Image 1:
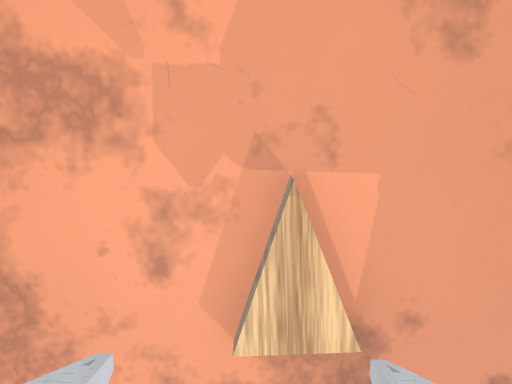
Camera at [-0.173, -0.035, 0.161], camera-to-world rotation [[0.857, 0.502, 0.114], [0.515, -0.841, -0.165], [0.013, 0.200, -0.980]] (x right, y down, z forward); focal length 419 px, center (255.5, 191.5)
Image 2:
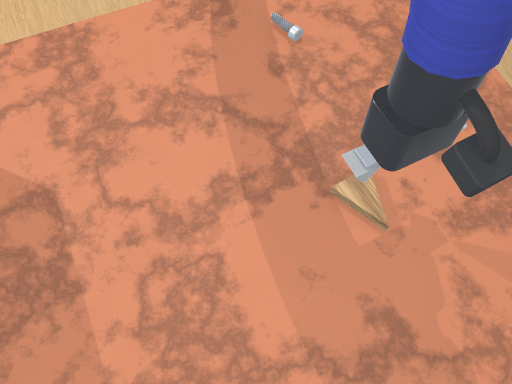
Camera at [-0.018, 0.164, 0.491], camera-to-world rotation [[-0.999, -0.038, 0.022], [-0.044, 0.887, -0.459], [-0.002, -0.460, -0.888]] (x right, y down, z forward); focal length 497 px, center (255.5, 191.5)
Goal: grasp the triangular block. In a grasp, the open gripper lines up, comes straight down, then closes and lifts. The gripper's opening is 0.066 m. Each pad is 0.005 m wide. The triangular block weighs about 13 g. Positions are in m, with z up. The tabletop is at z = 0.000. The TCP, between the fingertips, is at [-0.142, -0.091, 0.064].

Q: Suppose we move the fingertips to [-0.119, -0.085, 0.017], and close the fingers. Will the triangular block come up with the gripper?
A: No
